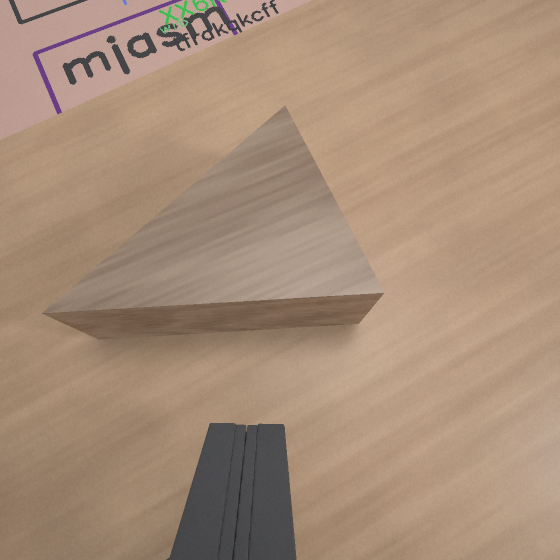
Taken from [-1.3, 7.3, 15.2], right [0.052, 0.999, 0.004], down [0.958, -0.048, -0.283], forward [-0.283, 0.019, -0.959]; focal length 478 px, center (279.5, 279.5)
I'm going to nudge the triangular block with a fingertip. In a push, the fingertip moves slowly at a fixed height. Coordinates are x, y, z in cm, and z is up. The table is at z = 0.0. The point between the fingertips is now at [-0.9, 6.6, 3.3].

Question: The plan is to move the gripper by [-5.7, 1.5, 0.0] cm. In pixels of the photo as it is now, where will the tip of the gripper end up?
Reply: [297, 214]

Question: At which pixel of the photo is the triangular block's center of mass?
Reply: [245, 256]

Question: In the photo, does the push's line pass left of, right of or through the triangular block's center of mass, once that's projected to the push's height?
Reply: Right of it

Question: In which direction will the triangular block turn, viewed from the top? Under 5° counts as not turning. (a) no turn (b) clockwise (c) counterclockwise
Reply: c
